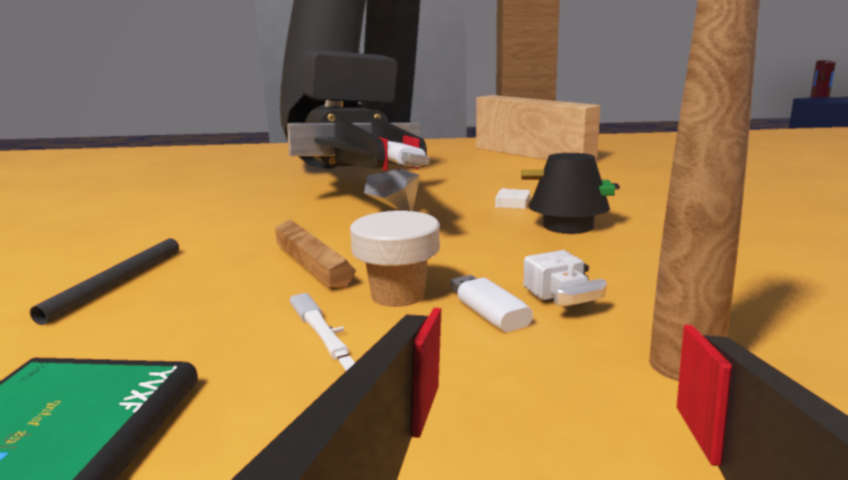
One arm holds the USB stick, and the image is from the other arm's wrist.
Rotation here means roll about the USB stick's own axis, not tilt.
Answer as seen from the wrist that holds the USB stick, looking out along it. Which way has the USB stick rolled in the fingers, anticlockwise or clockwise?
Anticlockwise
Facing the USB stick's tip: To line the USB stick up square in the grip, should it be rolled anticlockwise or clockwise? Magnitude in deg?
Anticlockwise, 10°
